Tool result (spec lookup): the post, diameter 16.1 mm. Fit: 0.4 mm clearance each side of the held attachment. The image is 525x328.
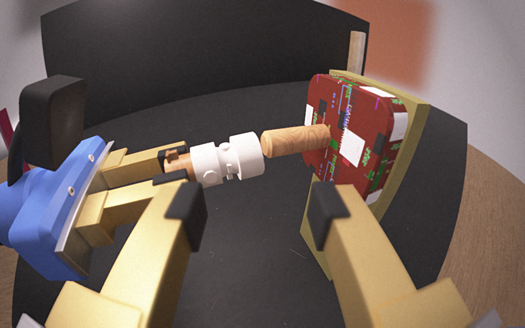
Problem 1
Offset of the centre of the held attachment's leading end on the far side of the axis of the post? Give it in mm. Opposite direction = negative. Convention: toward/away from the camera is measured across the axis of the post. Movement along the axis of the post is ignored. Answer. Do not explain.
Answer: 2

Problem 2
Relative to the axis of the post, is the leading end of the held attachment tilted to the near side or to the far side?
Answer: Near side

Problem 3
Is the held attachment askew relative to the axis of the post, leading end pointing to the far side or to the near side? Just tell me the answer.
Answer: Near side

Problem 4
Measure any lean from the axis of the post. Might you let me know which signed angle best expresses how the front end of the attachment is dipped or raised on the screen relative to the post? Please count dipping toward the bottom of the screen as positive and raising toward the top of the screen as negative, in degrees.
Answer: -3°

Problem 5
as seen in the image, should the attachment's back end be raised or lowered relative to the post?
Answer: it should be raised.
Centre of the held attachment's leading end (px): [257, 153]
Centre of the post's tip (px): [263, 145]
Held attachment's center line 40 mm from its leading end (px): [189, 169]
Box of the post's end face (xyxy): [260, 134, 267, 155]
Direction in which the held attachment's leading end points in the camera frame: [0.94, -0.24, 0.24]
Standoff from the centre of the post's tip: 4 mm
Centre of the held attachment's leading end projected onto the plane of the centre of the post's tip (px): [264, 151]
